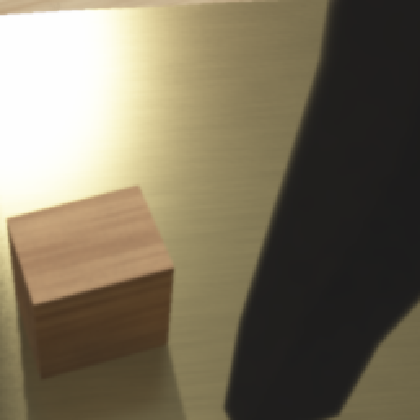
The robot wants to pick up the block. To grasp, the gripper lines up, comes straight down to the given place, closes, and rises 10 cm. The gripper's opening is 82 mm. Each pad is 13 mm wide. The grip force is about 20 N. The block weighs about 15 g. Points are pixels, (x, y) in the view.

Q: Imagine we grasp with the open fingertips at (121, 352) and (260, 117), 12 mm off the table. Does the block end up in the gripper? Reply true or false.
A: false
